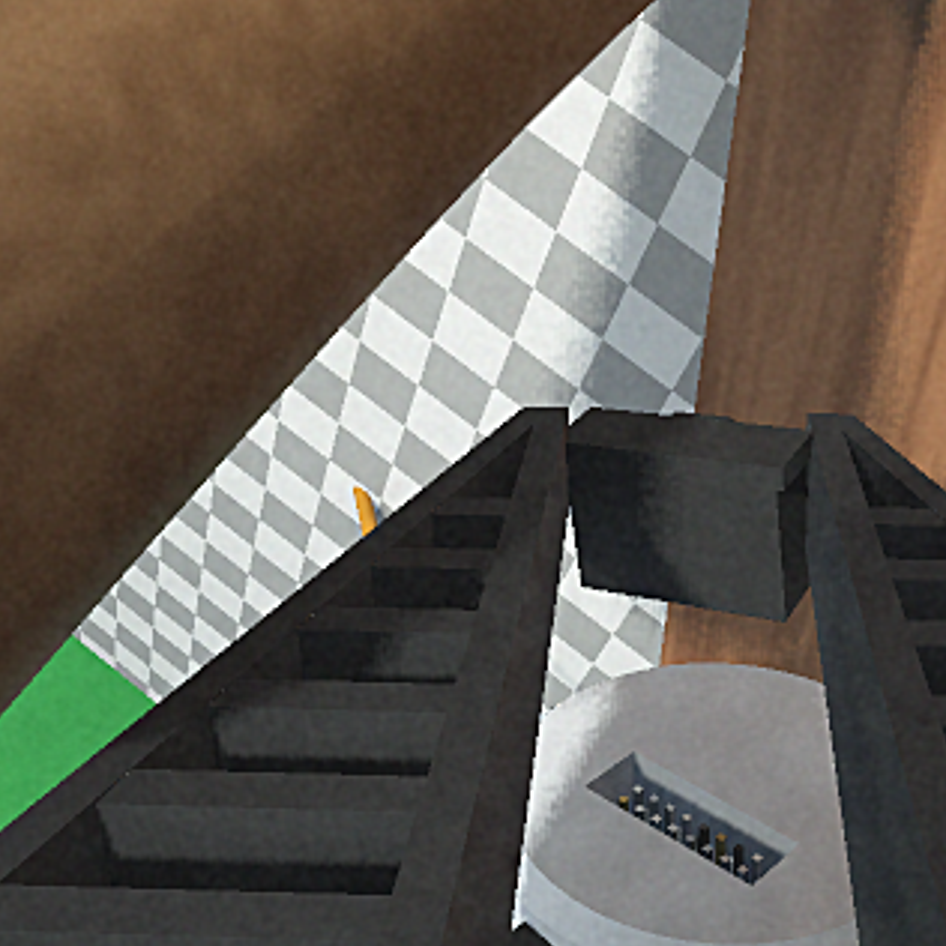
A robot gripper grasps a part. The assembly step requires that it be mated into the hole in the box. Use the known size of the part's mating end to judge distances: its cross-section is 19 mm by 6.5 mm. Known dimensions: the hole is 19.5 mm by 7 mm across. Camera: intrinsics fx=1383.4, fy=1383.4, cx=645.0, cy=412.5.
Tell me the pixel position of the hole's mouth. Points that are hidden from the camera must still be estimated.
[689, 814]

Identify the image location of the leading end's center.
[696, 586]

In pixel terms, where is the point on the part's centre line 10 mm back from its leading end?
[685, 483]

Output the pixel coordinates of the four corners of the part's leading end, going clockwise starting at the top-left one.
[615, 553], [813, 584], [786, 624], [581, 589]

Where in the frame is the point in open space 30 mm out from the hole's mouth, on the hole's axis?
[698, 521]

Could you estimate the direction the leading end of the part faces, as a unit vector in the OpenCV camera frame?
[0.10, 0.91, 0.40]

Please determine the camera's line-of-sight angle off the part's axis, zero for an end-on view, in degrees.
59

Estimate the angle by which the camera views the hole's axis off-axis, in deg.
50

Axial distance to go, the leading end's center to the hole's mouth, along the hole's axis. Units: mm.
22.3 mm

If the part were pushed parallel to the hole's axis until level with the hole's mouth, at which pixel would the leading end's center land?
[689, 796]

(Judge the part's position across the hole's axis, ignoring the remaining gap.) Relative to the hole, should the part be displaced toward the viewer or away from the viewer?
Toward the viewer

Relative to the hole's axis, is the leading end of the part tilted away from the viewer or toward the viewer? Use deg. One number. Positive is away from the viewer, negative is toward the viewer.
+1

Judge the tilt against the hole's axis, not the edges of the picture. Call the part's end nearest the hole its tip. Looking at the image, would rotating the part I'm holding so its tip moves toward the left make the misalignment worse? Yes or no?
No

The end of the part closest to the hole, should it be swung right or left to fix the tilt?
It should be swung left.

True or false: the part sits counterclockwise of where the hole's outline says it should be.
True.

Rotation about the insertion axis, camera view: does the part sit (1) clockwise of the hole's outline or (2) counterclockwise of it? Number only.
2

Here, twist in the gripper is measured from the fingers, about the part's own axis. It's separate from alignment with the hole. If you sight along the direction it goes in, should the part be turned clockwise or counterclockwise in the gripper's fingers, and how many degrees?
Counterclockwise, 25 degrees

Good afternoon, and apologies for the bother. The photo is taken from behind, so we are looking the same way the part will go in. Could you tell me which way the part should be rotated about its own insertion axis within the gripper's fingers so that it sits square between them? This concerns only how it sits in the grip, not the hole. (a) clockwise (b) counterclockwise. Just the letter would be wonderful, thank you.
b

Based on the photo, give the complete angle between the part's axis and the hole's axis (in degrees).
7
